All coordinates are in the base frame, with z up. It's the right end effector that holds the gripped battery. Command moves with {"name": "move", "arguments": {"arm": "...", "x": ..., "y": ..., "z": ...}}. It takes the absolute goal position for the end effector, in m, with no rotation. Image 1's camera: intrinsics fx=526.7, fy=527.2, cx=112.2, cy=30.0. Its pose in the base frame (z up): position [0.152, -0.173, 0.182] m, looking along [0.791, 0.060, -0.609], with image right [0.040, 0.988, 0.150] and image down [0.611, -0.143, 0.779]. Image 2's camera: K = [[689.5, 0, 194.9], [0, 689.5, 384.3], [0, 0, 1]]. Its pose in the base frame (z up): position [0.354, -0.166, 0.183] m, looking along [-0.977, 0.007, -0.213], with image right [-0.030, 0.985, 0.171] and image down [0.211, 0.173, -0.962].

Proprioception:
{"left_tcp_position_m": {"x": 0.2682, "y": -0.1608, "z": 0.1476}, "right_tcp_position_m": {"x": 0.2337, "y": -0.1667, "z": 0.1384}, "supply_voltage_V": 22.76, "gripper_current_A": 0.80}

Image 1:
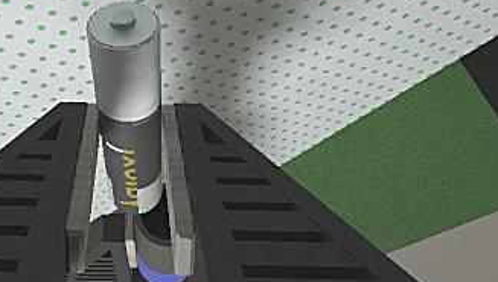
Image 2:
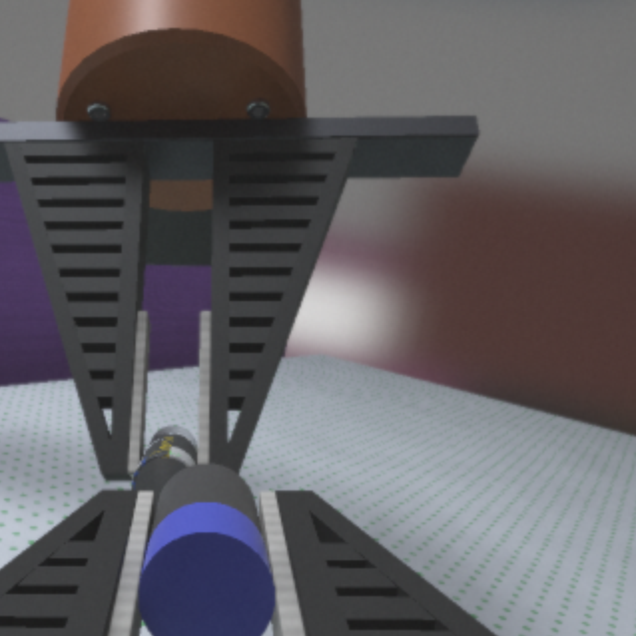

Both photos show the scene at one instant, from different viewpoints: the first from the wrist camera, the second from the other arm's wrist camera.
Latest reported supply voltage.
22.76 V

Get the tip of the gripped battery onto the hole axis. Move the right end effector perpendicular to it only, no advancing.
{"name": "move", "arguments": {"arm": "right", "x": 0.2336, "y": -0.1603, "z": 0.1394}}
